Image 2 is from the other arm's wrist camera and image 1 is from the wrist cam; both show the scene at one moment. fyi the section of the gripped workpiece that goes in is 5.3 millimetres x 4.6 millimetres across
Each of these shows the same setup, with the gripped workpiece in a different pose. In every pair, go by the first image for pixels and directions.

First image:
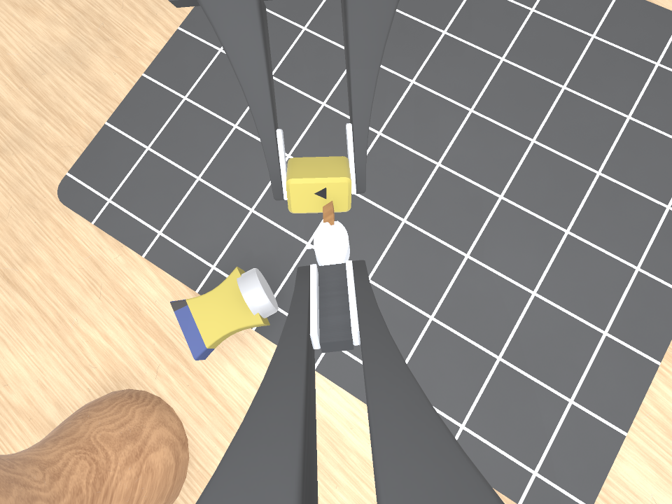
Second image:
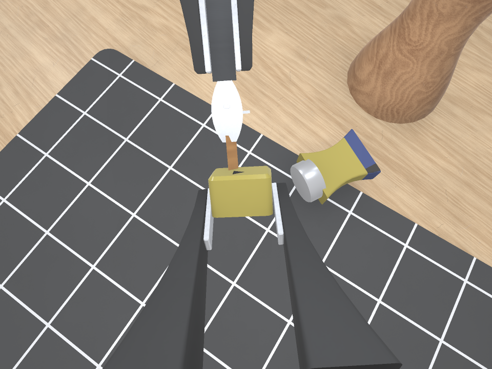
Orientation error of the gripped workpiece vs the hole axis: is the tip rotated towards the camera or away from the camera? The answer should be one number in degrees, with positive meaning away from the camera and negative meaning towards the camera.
0
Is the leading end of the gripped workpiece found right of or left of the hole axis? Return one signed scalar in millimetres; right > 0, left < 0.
2.9
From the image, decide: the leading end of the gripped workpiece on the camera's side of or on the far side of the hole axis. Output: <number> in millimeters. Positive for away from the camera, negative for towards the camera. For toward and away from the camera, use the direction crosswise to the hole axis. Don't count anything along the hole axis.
6.3

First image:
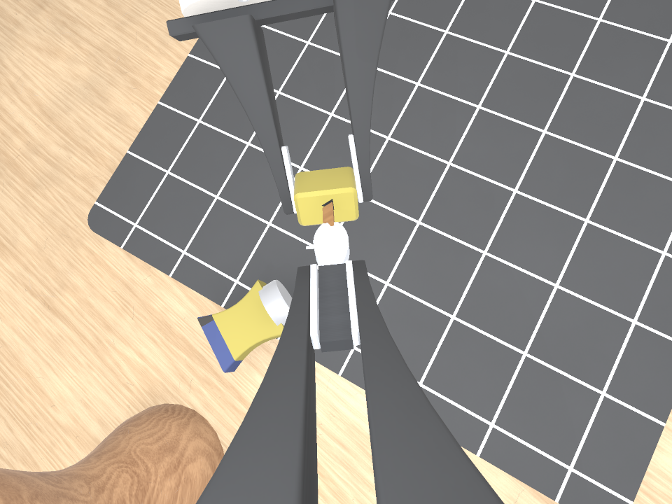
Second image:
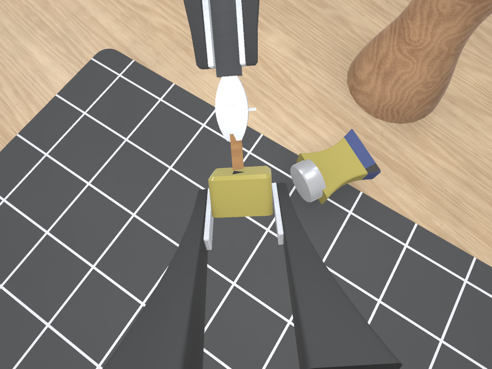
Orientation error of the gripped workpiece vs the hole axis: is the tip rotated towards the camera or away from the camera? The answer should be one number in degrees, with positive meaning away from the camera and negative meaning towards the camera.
0
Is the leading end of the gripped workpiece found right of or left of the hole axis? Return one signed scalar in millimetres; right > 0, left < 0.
0.0
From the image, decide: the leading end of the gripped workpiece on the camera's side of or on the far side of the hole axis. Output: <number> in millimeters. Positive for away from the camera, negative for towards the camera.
0.0

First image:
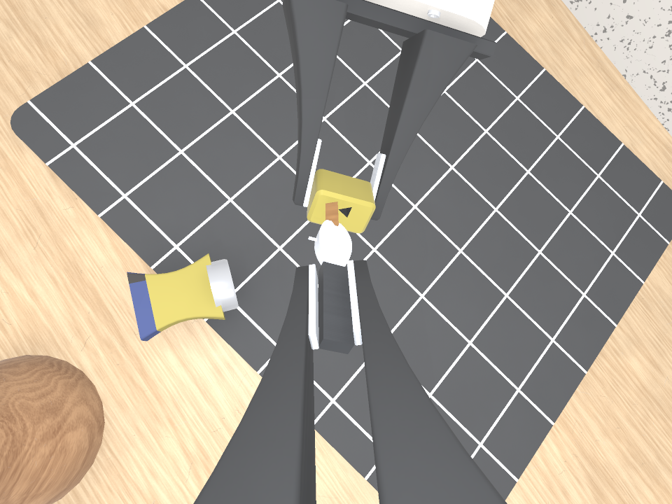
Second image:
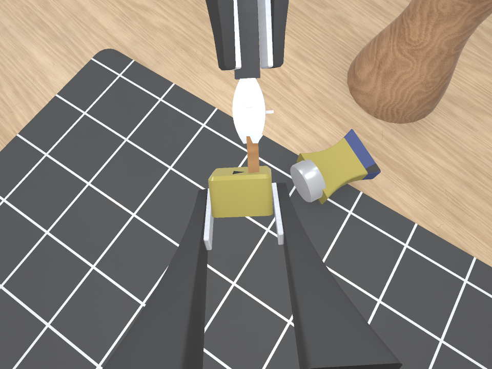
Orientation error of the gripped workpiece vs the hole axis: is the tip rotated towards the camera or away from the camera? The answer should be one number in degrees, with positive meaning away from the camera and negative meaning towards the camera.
-1
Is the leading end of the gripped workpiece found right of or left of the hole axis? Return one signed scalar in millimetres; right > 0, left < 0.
-5.6
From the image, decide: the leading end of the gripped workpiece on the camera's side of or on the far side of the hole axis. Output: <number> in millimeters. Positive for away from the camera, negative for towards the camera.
-4.0
